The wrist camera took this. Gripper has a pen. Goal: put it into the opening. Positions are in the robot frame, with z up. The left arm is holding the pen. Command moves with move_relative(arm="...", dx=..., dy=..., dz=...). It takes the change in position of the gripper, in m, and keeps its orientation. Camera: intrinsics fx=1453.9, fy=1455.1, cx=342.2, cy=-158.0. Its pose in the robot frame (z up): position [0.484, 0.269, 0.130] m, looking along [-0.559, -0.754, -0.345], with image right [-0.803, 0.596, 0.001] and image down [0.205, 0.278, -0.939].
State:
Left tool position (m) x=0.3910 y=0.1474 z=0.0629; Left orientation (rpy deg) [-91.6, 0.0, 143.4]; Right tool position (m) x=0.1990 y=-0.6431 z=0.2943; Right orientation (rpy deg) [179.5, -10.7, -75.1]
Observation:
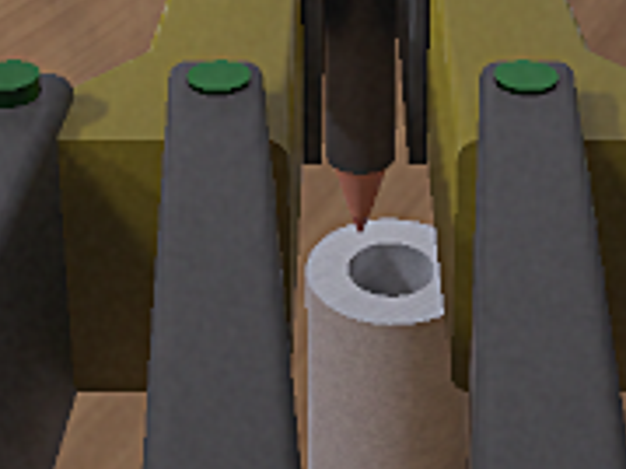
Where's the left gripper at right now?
x=0.3910 y=0.1474 z=0.0629
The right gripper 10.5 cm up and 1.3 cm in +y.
move_relative(arm="right", dx=0.0000, dy=0.0130, dz=0.1050)
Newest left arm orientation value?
[-91.6, 0.0, 143.4]
